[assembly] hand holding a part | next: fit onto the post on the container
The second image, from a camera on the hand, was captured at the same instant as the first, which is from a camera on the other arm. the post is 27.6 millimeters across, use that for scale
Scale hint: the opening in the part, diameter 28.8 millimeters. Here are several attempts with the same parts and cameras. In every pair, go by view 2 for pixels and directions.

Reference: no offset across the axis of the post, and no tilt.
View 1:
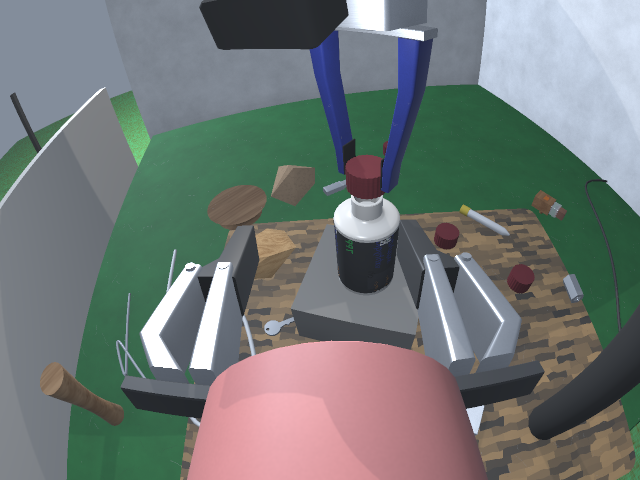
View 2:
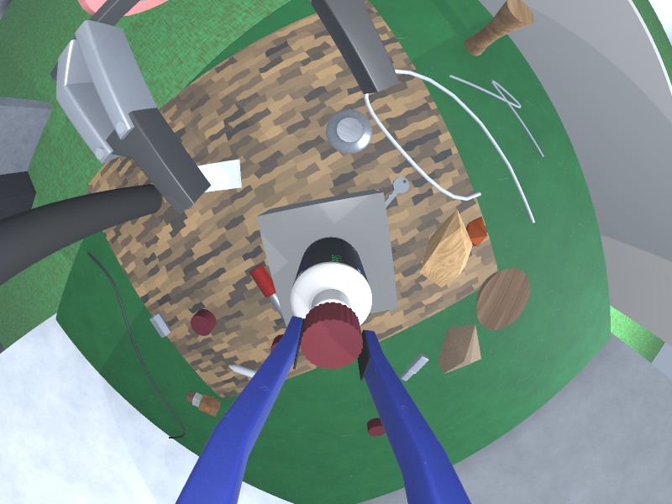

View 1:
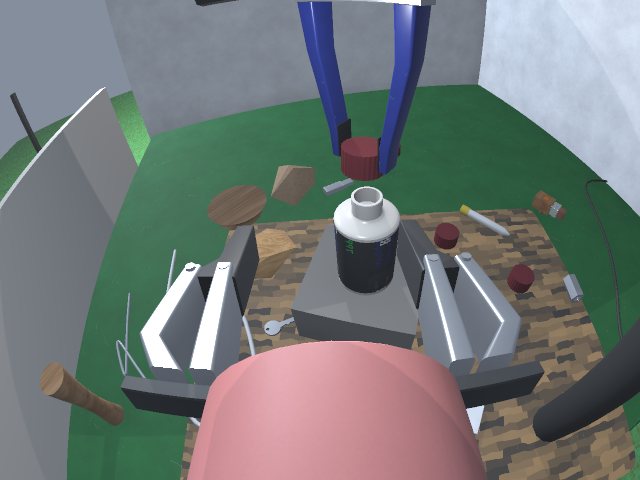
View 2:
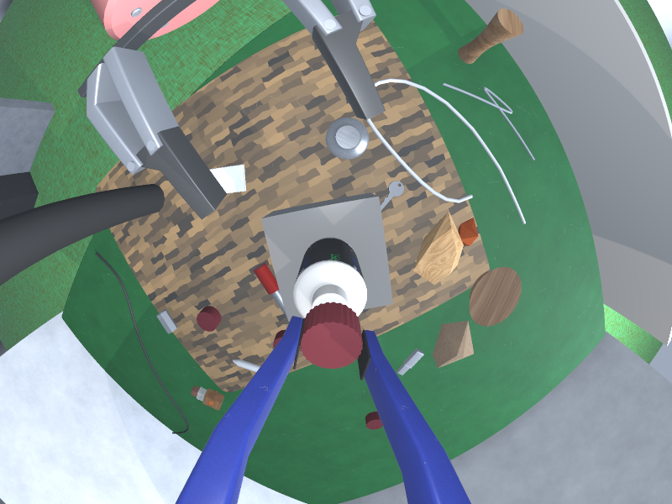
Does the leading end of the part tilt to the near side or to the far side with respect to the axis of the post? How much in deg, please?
Near side, 4°

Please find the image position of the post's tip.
(330, 310)

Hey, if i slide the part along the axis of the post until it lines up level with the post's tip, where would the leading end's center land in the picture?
(331, 303)

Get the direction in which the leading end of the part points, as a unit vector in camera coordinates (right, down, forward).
[0.00, -0.34, 0.94]

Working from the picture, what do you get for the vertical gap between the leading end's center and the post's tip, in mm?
30.9 mm
